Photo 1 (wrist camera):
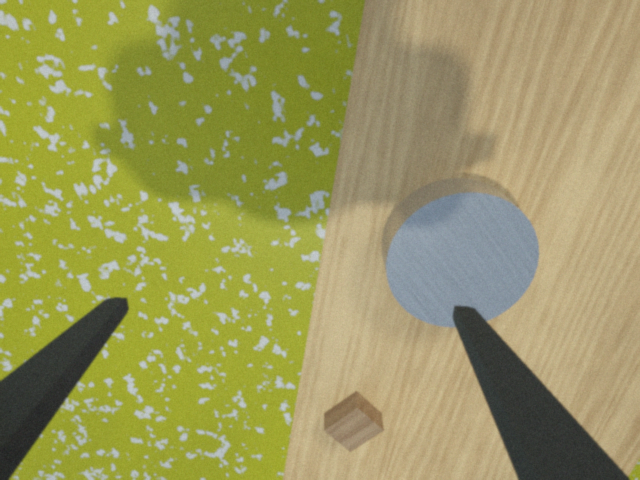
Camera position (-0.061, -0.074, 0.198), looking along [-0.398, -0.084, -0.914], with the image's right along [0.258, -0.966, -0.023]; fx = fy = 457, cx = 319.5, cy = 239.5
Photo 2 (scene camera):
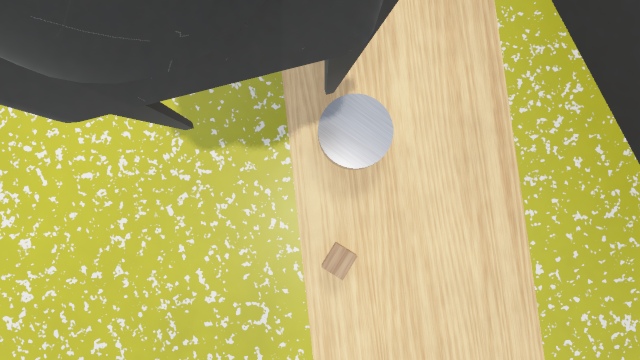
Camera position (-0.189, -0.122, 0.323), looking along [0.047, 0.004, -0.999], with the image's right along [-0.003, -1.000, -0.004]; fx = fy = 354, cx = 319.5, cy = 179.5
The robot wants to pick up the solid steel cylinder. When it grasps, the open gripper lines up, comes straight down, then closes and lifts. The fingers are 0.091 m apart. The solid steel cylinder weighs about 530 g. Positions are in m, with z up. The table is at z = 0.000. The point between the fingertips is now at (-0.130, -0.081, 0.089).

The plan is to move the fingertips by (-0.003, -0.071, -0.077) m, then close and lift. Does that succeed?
Yes
